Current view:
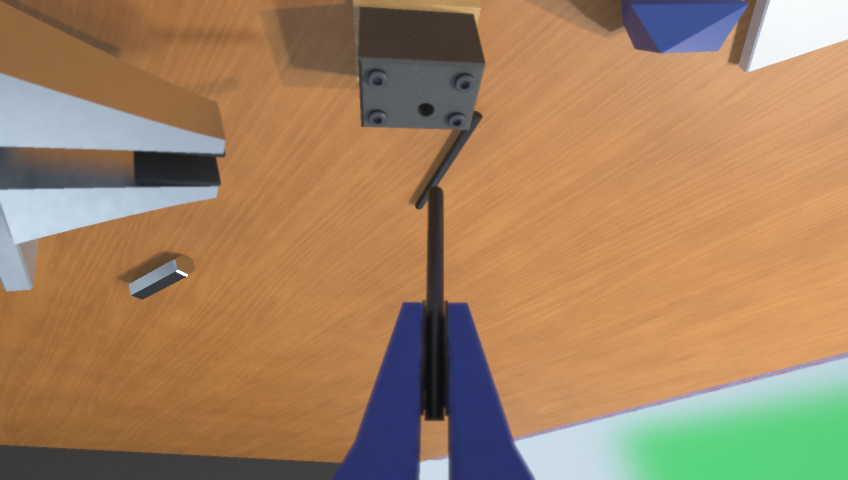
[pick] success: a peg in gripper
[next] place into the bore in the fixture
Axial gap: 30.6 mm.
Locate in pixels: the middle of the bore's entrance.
(425, 110)

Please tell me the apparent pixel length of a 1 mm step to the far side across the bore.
2.5

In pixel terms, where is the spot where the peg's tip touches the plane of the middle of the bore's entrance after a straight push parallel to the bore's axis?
(428, 114)

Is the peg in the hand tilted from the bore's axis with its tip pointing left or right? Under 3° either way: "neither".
right

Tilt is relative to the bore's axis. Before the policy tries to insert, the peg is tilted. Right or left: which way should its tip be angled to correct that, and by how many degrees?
Left, 5.4 degrees

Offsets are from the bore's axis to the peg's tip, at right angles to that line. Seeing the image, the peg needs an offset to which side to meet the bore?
The left

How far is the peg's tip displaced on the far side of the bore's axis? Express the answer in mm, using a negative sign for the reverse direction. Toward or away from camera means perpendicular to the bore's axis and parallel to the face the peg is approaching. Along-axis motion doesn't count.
1.6

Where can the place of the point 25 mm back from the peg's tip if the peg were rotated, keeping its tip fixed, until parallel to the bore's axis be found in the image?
(443, 264)

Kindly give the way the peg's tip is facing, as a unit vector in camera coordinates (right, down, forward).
[0.02, -0.91, 0.42]

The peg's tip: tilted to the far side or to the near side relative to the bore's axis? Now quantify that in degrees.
near side, 7.2°

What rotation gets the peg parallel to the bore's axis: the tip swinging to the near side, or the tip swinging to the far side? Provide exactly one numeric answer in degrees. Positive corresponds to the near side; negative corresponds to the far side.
-7.2

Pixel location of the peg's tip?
(435, 187)
